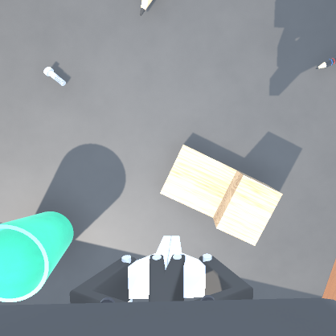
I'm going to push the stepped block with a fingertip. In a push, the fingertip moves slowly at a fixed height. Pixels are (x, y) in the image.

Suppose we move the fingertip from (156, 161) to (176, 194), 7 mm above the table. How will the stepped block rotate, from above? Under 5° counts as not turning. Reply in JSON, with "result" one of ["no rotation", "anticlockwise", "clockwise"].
{"result": "anticlockwise"}
